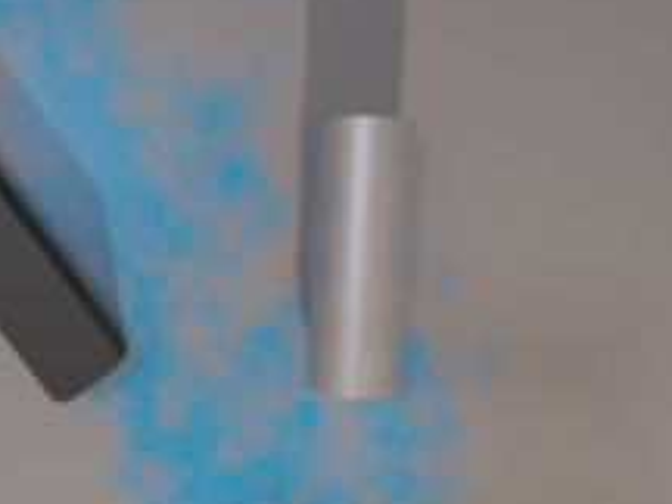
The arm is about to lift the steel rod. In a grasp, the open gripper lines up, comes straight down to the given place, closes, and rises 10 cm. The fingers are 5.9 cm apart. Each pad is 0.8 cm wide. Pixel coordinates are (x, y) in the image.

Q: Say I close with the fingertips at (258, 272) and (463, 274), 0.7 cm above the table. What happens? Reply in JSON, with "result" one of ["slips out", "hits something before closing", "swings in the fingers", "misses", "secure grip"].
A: {"result": "secure grip"}
